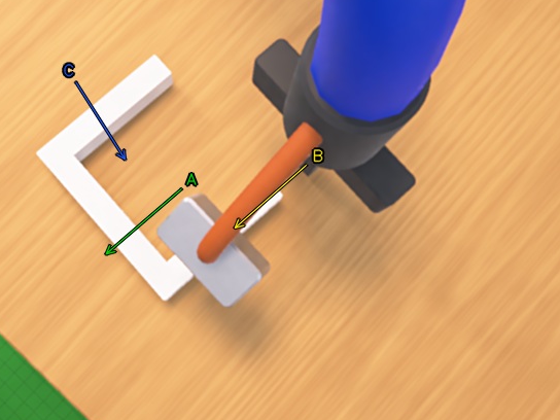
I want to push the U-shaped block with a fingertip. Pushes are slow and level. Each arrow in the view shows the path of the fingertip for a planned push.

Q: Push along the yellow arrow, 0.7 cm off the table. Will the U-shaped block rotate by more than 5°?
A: Yes.
